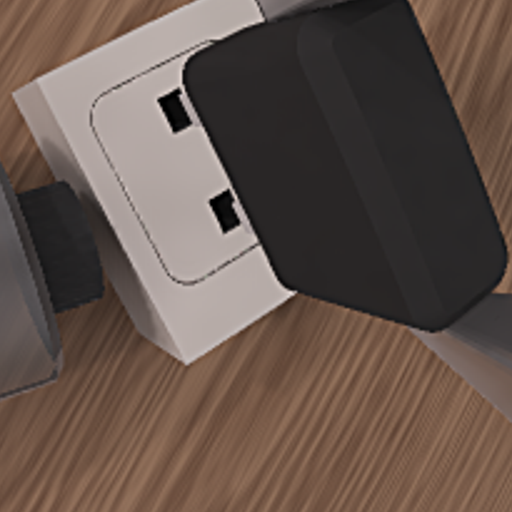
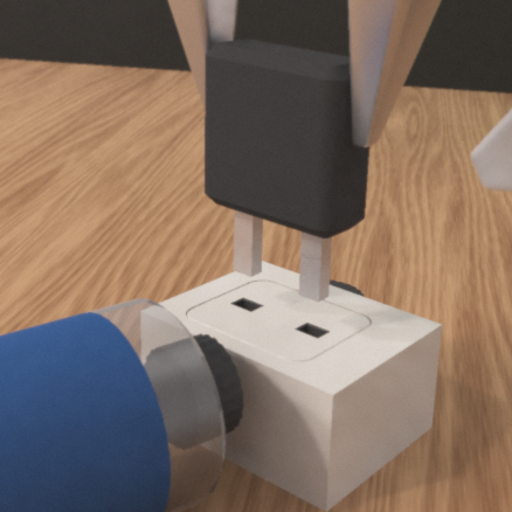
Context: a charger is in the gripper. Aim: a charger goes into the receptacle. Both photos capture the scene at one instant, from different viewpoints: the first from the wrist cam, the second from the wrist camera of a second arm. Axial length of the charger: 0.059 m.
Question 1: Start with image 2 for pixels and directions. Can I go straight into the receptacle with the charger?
Yes. It's lined up and straight, so guide it straight in.

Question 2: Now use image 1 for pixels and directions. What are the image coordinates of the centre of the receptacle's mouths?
(202, 161)

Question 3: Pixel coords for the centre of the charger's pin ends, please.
(221, 160)

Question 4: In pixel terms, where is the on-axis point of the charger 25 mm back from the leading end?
(286, 160)

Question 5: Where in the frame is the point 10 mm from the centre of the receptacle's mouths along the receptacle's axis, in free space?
(223, 161)

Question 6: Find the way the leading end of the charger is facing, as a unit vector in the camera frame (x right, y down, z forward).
[-0.37, 0.00, 0.93]

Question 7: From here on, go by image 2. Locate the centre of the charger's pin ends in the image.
(279, 284)

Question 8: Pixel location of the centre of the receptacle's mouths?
(278, 317)

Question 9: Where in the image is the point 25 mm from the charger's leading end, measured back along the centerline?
(283, 191)

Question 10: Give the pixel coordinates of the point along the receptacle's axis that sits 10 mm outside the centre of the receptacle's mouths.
(280, 281)

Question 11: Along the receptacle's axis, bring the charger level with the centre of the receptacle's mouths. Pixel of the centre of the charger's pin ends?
(278, 316)

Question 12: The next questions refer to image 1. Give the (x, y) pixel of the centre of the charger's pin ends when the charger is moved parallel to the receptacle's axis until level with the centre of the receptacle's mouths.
(202, 160)

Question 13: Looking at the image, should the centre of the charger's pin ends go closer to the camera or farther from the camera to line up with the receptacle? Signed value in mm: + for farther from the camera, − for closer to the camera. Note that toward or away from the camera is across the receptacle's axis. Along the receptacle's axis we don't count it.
0.1
